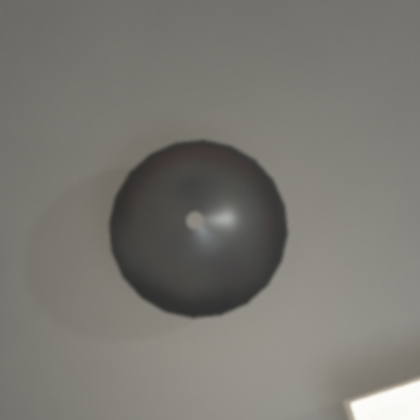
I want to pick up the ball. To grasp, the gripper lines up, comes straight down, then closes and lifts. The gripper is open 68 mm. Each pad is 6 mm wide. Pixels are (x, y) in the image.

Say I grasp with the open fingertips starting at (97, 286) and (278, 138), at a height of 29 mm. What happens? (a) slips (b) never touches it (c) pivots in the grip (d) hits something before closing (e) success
e
